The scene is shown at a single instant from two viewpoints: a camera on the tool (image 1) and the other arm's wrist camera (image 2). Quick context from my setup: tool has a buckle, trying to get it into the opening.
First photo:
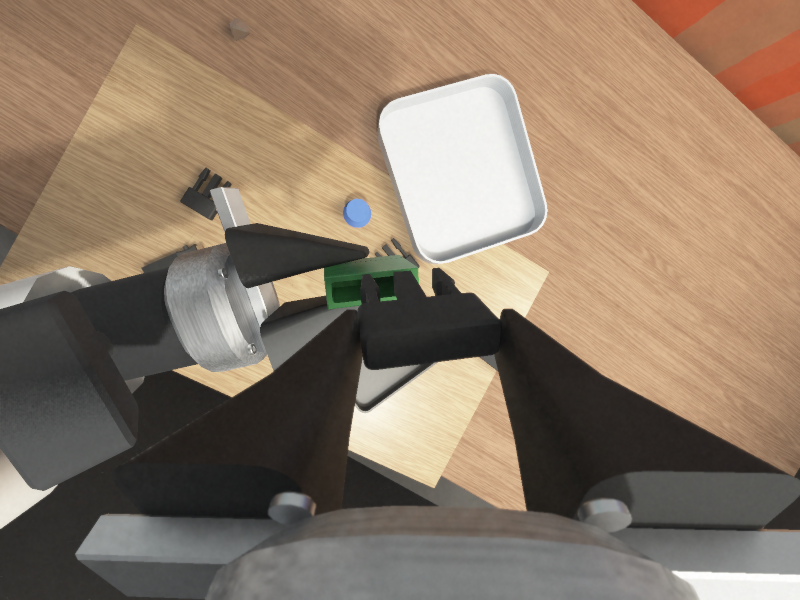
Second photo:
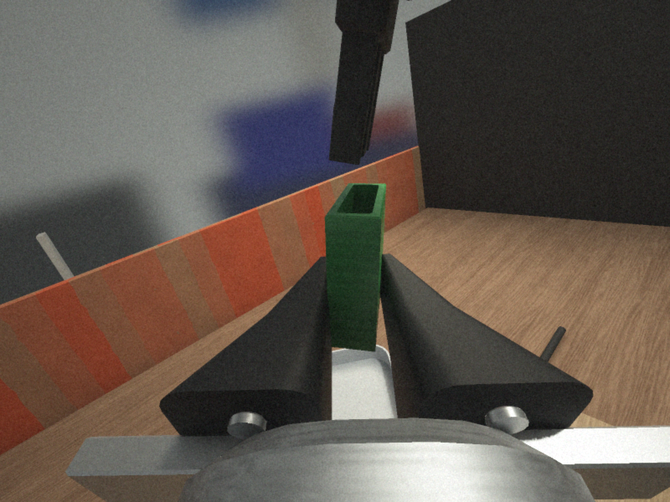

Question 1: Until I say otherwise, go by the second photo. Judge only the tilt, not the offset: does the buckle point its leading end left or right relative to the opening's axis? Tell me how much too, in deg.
left, 8 degrees
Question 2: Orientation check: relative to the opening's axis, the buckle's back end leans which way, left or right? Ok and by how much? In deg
right, 8 degrees
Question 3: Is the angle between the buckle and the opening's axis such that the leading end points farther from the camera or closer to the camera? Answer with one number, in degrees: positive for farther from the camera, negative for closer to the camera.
3
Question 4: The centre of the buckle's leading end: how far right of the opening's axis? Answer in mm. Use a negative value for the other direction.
-2.9
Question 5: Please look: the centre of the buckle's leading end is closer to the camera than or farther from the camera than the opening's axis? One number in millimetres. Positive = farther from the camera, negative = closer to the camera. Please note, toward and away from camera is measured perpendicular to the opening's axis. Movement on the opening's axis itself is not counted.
10.0
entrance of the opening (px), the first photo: [373, 288]
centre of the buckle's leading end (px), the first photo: [402, 281]
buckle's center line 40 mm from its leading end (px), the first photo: [428, 333]
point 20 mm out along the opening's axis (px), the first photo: [381, 301]
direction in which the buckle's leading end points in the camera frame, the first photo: [-0.17, -0.39, 0.90]
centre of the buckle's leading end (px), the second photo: [351, 154]
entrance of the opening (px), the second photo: [361, 196]
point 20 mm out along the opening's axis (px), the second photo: [362, 118]
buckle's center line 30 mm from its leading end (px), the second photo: [368, 31]
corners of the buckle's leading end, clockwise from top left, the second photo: [328, 160], [345, 145], [368, 149], [358, 165]
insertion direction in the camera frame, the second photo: [0.02, 0.91, 0.41]
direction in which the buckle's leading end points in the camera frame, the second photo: [-0.12, 0.88, 0.46]
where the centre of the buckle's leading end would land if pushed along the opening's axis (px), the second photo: [351, 188]
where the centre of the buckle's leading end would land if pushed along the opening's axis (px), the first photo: [396, 275]
